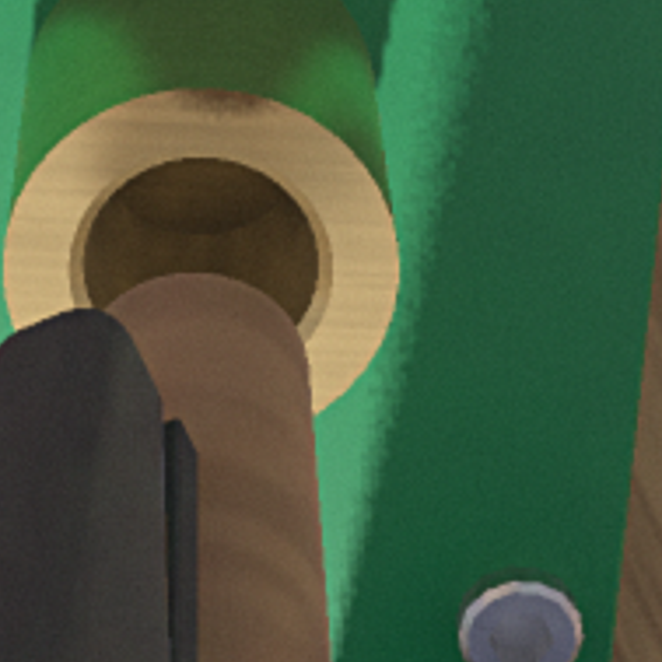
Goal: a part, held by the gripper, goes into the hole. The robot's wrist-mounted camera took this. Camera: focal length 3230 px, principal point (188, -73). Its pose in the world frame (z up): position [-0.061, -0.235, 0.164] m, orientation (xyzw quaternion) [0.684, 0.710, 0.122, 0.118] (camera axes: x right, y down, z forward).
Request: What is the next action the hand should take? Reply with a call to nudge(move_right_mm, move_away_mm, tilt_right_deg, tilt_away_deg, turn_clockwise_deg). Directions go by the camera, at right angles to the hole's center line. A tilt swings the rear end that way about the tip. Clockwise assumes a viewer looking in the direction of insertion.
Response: nudge(0.4, -0.2, 0, 0, 0)
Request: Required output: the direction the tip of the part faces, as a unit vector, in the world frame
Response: [0.00, 0.00, -1.00]
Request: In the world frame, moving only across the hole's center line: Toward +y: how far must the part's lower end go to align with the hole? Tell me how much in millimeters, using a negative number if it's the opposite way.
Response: 0.4
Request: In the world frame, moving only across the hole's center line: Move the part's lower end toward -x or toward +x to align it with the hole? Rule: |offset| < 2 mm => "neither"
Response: neither
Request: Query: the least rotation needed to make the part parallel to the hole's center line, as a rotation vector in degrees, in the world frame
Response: [0, 0, 0]
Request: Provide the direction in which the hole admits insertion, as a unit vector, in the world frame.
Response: [0.00, 0.00, -1.00]
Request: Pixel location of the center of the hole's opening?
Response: (201, 271)
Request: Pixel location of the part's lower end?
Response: (193, 366)
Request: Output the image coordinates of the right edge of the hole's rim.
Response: (319, 271)
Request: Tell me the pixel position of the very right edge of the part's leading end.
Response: (283, 365)
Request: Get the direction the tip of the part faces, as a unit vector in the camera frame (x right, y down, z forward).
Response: [0.00, -0.34, 0.94]
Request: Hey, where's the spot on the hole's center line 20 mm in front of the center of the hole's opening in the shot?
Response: (202, 487)
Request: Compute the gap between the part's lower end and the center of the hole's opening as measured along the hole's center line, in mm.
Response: 9.1
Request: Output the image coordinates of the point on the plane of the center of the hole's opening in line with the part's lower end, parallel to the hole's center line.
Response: (193, 274)
